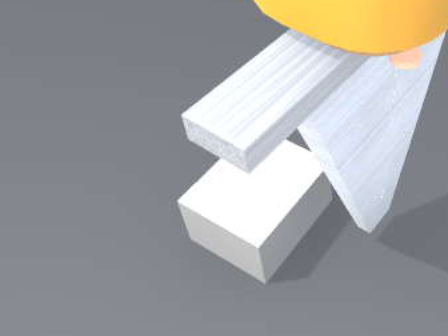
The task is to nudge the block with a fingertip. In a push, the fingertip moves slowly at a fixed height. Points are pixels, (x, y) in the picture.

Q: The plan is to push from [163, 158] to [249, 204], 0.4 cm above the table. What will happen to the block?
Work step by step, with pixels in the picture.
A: In the picture, it goes mostly right.
The center of mass is at [260, 200]. Projected to the push's height, it's at [261, 210].
The push's line passes through the center of mass.
Pushing right, through the center of mass, slides it with almost no turn.
Answer: It slides along with almost no turn.
